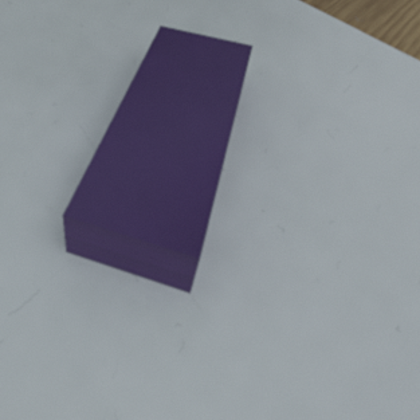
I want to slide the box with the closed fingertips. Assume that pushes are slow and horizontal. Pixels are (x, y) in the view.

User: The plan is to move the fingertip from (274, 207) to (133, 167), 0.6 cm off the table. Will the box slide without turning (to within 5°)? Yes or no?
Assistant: No
